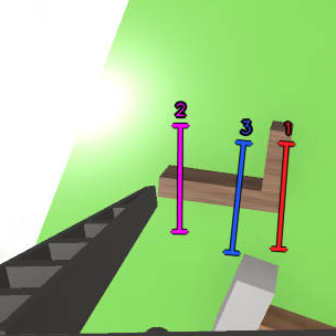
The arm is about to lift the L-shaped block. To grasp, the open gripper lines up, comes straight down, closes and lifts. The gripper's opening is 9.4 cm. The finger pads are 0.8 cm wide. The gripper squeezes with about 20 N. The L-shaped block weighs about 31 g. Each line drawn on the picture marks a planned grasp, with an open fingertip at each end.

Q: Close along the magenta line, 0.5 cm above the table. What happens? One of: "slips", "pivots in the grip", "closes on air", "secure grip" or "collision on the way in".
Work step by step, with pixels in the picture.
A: Open fingertips: [179, 231] and [180, 125]
Way in: clear.
The fingers overlap it by 1.7 cm from their tips.
Width at the pads: 1.6 cm
Once gripped, the pads press on it head-on.
Weight: about 31 g
Center of mass: [242, 177], 5.2 cm horizontally from the middle of where it's gripped
The pads can hold that.
Answer: secure grip
